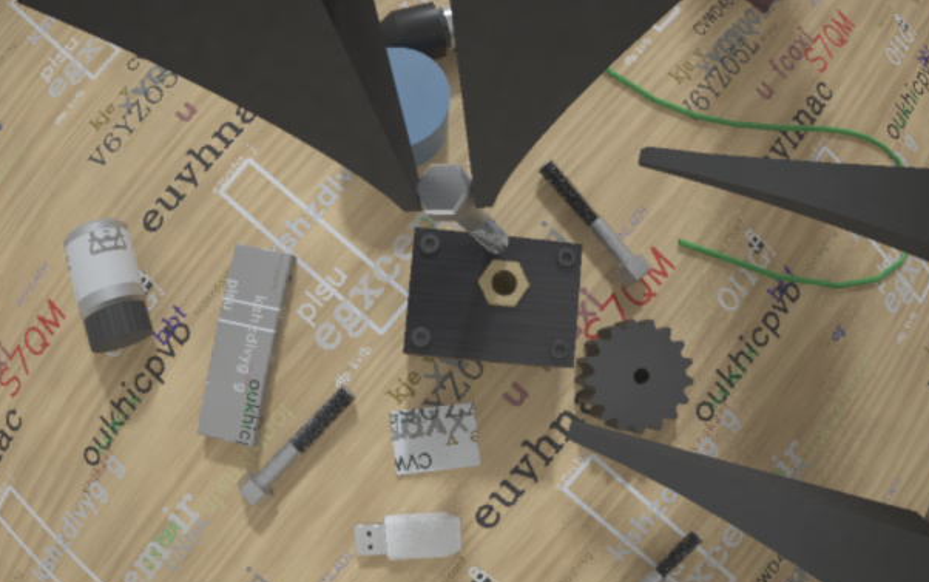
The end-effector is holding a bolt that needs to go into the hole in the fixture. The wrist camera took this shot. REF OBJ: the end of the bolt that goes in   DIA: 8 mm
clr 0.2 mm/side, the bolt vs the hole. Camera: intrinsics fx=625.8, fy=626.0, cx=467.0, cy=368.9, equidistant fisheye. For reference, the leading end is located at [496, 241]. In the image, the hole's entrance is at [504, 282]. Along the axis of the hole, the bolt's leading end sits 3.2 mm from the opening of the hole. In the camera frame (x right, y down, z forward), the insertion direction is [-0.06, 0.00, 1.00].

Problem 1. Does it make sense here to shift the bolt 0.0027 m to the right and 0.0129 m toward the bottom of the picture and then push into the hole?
No. Swing the bolt's rear end 19° to the right, pivoting on its leading end. Then make that move, and guide it straight in.
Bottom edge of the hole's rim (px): [504, 296]
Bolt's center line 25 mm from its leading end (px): [476, 221]
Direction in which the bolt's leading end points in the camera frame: [0.27, 0.03, 0.96]
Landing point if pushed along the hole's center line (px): [495, 243]
